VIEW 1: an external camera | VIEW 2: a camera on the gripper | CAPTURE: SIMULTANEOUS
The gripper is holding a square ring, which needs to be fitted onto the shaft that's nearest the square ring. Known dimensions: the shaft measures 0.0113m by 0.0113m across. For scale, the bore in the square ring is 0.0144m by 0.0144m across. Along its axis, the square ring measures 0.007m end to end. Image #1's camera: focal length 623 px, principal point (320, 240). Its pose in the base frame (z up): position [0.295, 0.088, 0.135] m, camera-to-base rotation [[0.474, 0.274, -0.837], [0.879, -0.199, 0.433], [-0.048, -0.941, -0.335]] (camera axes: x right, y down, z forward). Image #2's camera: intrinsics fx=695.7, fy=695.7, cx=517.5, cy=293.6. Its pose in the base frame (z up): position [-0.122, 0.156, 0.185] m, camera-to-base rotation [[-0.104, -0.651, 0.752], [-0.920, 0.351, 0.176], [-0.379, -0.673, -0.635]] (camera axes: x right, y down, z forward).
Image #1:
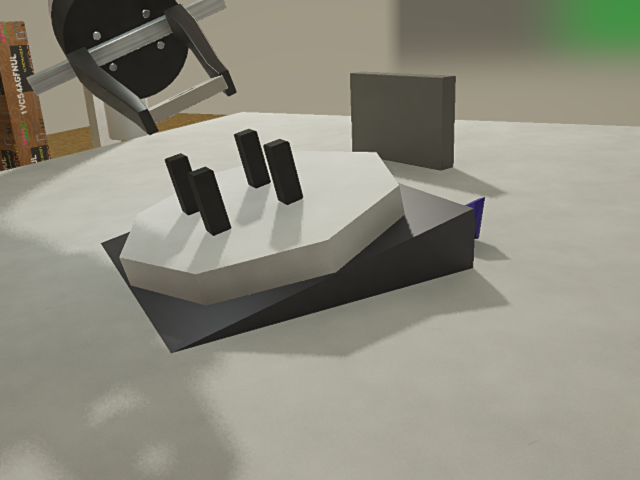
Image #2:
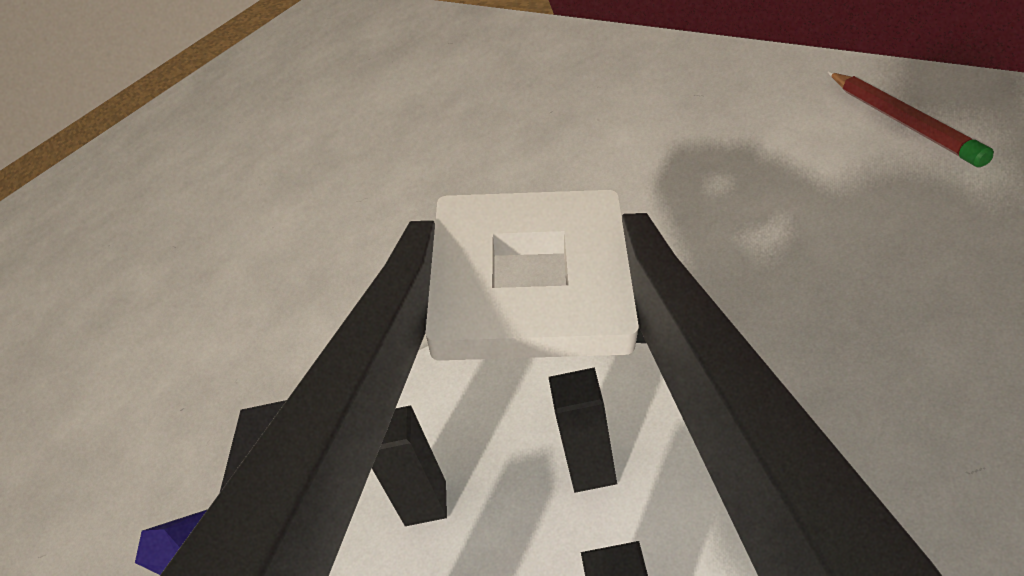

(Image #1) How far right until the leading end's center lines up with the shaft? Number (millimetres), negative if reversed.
-4.6

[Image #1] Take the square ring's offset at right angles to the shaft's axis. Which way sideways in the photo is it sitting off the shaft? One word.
right

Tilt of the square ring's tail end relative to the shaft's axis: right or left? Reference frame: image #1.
left

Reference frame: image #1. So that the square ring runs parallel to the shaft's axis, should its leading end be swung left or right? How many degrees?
10° left

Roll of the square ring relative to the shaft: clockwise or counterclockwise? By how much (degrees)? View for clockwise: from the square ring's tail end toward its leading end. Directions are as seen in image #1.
6° clockwise

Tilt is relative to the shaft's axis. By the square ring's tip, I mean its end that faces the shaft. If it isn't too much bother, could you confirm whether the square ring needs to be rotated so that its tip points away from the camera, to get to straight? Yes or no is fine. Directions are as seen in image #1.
Yes

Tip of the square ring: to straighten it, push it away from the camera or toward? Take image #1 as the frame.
Away
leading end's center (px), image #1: (188, 105)
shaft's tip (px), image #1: (199, 171)
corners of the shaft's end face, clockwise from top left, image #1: (188, 172), (205, 166), (211, 169), (193, 176)
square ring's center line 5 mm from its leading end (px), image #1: (183, 96)
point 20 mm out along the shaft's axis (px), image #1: (187, 134)
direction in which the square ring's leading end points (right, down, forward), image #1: [0.41, 0.85, 0.32]
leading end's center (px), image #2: (530, 280)
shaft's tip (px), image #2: (574, 387)
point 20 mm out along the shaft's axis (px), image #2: (562, 327)
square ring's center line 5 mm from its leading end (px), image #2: (529, 263)
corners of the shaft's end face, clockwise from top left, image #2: (551, 376), (591, 368), (599, 399), (557, 408)
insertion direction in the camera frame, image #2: [0.19, 0.73, 0.66]
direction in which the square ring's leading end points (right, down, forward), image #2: [0.03, 0.64, 0.77]
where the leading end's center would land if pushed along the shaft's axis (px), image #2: (555, 387)
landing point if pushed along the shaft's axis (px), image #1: (208, 168)

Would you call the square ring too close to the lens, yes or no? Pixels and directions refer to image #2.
No

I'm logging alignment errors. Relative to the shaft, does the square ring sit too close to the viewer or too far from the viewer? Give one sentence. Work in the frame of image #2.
It sits too far from the viewer.
